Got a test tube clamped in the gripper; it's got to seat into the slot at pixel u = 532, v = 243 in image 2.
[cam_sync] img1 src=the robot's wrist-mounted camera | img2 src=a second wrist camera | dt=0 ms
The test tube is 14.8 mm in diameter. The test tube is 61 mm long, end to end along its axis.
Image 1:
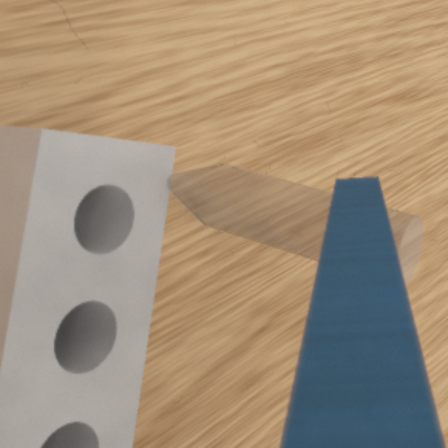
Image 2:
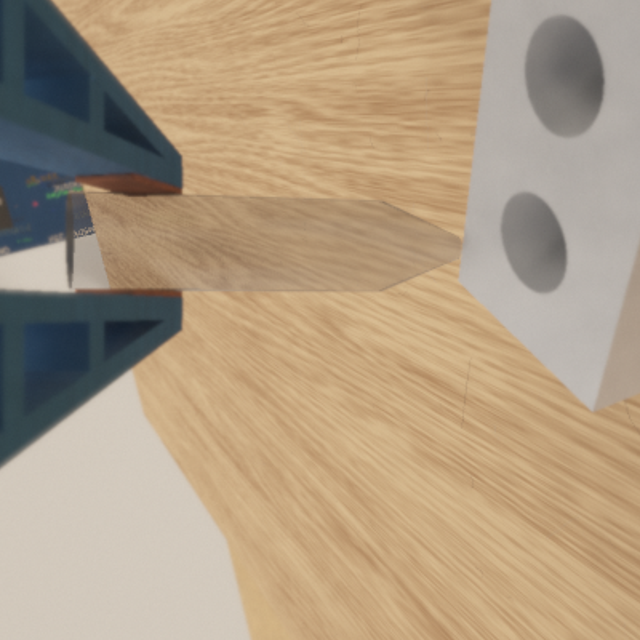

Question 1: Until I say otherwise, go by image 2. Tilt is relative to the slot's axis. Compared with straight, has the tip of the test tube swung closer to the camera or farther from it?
closer
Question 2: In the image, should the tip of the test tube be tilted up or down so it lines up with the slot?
up
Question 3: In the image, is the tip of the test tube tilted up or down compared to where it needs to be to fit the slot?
down
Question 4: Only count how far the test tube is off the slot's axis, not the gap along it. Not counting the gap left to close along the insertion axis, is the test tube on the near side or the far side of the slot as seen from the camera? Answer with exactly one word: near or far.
far
